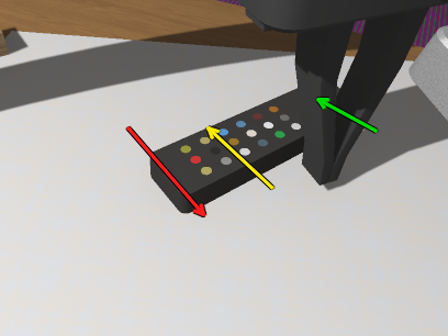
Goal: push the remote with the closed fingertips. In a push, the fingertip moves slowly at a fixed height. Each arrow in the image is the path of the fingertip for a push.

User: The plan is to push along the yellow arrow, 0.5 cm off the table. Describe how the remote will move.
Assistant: It slides, and turns clockwise by about 40° (seen from above).
